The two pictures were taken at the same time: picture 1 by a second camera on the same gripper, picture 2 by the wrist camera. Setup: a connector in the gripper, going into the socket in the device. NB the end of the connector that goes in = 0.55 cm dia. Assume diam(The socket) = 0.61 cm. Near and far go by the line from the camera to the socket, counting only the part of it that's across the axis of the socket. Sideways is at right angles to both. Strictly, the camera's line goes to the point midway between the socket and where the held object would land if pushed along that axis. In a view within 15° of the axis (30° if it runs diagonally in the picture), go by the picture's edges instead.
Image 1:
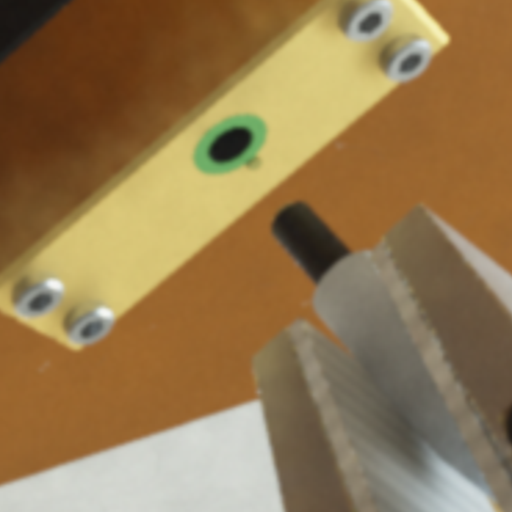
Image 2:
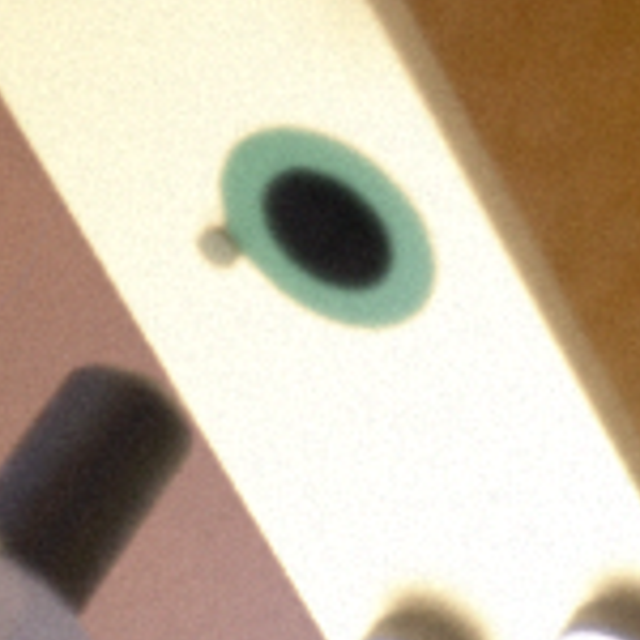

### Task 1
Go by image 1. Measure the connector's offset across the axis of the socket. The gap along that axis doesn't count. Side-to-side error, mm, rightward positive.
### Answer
0.8 mm
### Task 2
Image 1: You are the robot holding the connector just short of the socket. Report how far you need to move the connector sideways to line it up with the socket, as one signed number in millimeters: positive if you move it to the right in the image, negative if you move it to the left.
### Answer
-0.8 mm
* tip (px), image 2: x=137, y=402
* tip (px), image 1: x=286, y=215
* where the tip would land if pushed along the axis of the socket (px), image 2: x=287, y=242
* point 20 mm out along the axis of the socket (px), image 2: x=22, y=560
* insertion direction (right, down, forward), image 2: [0.36, -0.50, 0.78]
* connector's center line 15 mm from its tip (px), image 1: x=372, y=312
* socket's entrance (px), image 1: x=230, y=144
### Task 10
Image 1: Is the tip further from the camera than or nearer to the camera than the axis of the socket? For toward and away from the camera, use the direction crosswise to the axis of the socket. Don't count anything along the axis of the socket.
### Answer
further
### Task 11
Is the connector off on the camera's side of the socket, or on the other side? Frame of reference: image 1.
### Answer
the other side
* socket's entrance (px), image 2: x=327, y=229
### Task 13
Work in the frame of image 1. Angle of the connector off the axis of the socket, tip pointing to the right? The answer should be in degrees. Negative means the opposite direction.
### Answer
-6.8
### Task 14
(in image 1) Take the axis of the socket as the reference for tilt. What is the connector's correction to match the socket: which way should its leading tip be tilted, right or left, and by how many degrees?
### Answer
Right, 6.8 degrees
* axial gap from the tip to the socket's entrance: 10.3 mm
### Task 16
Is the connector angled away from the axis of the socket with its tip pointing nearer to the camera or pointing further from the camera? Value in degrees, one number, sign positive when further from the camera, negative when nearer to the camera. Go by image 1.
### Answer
+2.3
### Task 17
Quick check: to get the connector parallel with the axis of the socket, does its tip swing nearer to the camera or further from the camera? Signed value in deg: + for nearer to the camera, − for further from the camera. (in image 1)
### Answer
+2.3
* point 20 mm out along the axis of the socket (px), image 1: x=321, y=278
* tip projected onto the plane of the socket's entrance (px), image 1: x=241, y=150
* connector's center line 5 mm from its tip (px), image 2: x=69, y=499
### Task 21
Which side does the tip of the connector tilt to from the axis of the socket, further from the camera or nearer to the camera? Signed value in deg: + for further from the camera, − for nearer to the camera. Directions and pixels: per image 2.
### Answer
-2.4
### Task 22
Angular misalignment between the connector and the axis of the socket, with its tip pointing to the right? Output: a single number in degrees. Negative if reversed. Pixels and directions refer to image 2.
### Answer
-6.7
